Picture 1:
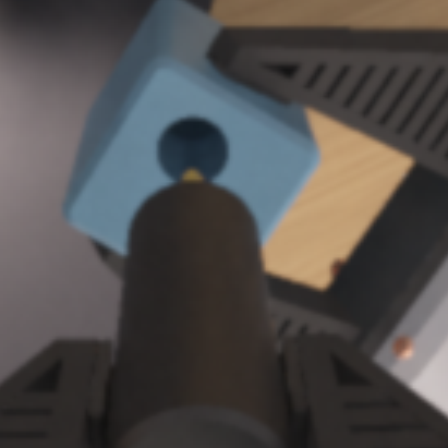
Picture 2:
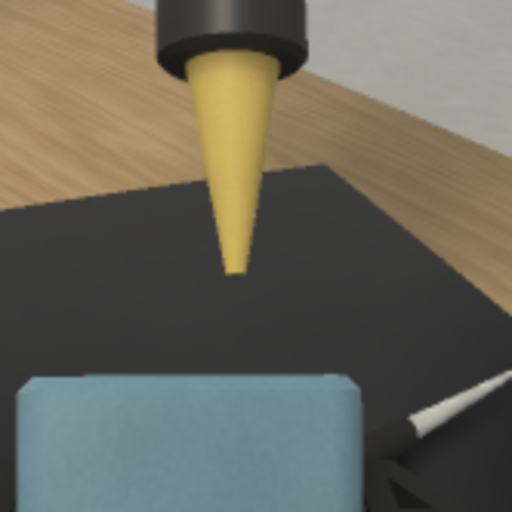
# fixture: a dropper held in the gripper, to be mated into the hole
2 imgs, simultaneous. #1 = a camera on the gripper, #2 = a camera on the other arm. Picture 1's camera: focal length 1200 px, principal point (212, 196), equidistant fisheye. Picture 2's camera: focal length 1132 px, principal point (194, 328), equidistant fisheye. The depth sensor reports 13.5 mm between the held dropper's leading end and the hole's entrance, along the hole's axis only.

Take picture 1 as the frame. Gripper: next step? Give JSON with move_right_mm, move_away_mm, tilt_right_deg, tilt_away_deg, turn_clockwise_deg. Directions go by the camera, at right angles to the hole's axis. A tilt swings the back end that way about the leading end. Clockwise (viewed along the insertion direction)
{"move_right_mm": 0.2, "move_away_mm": 0.0, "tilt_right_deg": 0, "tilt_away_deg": 0, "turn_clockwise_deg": 0}
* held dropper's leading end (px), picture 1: (191, 177)
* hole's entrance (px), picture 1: (192, 151)
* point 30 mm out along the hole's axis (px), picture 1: (193, 213)
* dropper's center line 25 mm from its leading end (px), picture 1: (193, 235)
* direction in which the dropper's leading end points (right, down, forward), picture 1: [-0.02, -0.35, 0.94]
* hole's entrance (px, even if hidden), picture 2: (238, 386)
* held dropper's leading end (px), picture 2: (236, 274)
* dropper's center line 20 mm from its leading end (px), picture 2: (233, 116)
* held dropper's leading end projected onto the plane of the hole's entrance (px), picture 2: (237, 386)
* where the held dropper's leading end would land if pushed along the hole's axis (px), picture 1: (191, 151)

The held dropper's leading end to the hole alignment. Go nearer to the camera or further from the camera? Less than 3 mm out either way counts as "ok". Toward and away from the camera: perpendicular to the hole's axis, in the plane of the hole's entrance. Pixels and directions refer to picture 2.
ok
